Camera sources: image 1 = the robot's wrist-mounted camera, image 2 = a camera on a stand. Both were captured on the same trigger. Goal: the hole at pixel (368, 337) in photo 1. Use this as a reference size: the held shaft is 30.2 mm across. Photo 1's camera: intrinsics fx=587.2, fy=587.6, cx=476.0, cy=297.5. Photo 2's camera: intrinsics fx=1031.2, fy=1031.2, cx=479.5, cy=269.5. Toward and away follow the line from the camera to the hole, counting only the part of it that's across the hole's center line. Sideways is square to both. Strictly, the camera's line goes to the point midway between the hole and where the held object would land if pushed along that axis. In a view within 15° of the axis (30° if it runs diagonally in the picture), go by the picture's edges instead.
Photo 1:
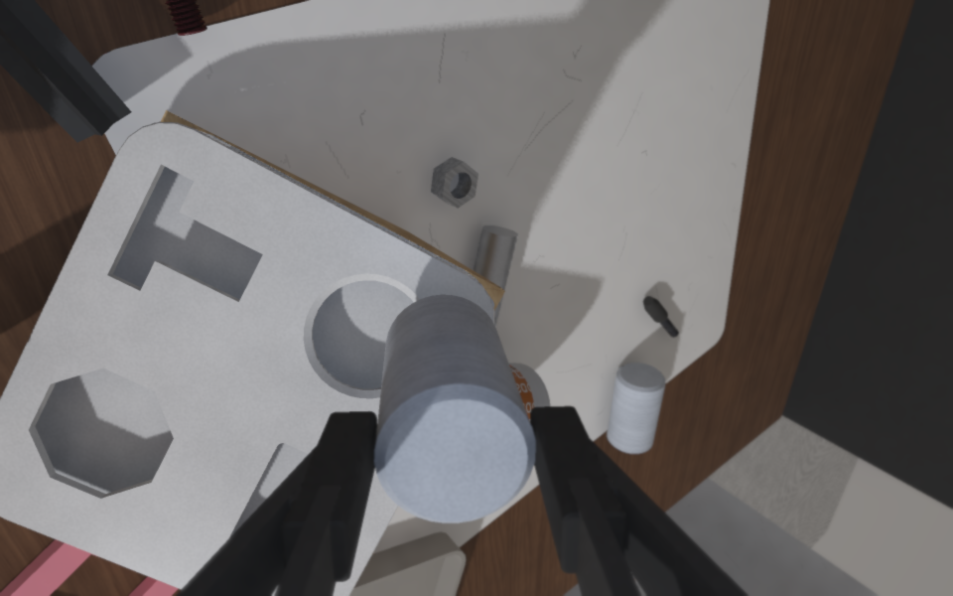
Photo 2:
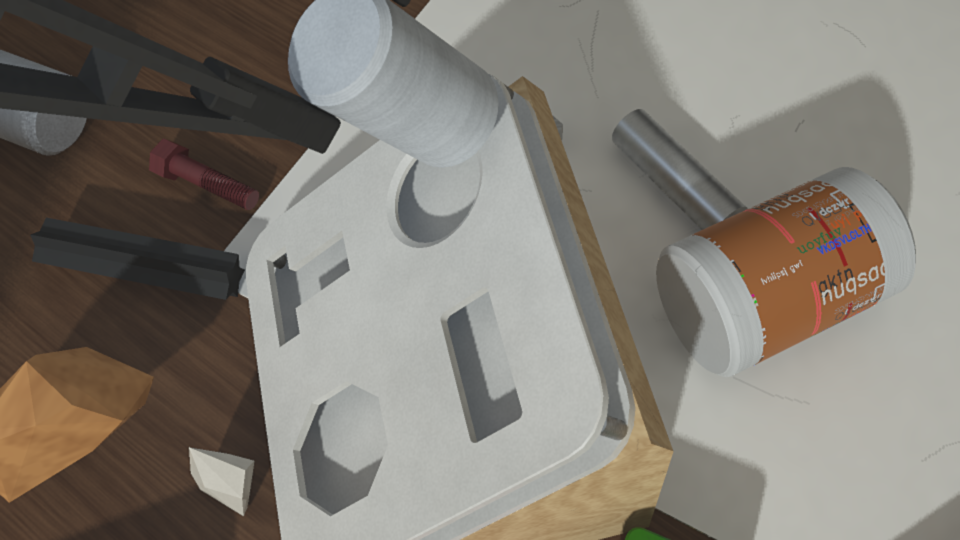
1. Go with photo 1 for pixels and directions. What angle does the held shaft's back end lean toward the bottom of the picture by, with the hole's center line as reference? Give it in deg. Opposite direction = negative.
10.6
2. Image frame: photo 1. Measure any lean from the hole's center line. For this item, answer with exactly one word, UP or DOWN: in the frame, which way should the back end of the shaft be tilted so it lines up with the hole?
UP
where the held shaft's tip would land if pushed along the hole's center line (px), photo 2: (473, 129)
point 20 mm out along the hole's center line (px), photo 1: (362, 354)
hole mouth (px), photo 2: (432, 188)
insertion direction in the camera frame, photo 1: [-0.10, -0.15, 0.98]
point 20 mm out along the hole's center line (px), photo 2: (384, 162)
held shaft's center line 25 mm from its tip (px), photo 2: (402, 84)
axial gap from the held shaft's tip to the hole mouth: 8.8 mm
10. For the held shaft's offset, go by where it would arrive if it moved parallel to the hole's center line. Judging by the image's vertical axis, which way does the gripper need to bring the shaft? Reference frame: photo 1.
Up
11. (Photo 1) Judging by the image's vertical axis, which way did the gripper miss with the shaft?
Down
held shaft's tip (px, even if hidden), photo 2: (453, 116)
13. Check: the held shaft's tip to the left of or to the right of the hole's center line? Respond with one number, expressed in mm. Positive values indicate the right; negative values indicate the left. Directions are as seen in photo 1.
20.3
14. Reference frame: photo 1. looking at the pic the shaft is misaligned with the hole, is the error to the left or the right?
to the right
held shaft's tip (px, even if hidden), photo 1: (442, 345)
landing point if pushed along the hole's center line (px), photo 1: (441, 338)
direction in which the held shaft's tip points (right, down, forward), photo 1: [-0.10, -0.33, 0.94]
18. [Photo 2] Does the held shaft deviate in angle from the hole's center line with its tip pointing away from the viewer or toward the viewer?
away
